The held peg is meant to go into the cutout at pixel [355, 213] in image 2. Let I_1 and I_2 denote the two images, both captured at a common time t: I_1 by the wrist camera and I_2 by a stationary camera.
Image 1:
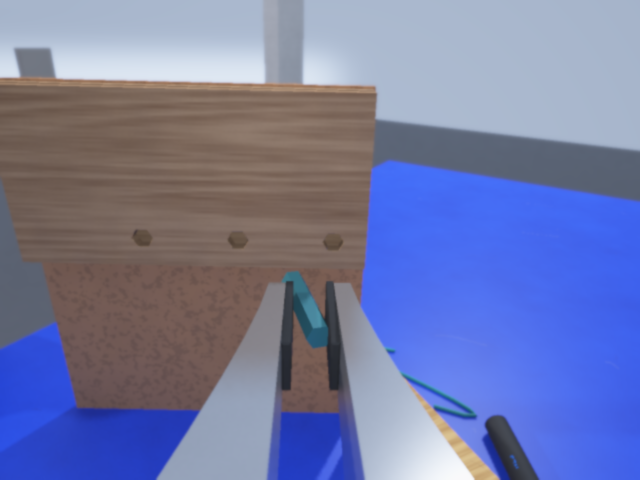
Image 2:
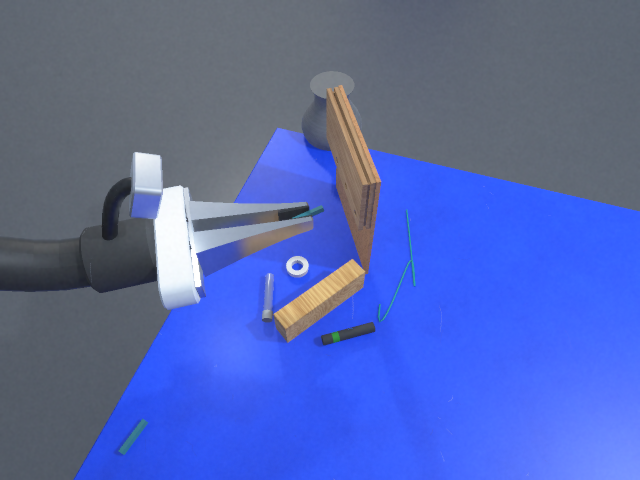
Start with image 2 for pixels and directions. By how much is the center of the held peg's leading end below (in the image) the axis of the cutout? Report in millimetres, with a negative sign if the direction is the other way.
-12
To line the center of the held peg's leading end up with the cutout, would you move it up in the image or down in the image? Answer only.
Down
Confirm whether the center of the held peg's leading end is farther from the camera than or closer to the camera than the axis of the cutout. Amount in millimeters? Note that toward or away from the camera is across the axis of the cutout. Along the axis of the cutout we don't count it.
10 mm farther
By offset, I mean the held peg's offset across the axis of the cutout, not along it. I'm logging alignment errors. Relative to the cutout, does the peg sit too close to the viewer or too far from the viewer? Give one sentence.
It sits too far from the viewer.
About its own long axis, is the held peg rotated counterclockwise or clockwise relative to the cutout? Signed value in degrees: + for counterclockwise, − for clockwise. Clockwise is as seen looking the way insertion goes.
0
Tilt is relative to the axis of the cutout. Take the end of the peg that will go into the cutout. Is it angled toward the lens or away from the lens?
Away from the lens
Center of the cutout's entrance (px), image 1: (333, 242)
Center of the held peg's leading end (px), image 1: (292, 280)
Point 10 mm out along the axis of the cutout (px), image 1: (333, 253)
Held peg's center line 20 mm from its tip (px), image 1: (306, 310)
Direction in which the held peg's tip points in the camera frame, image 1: [-0.27, -0.40, 0.88]
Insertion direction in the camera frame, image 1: [0.00, -0.40, 0.92]
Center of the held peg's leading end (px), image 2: (322, 208)
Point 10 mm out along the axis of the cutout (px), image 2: (346, 215)
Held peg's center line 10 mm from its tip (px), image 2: (314, 212)
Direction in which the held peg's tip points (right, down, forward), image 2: [0.87, -0.40, 0.27]
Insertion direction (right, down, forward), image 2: [0.97, -0.19, 0.12]
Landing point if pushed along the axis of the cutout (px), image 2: (351, 203)
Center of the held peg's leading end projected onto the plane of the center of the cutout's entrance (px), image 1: (296, 243)
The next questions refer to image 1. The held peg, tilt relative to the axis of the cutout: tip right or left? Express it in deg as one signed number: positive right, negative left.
-16
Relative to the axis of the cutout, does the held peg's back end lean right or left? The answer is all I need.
Right
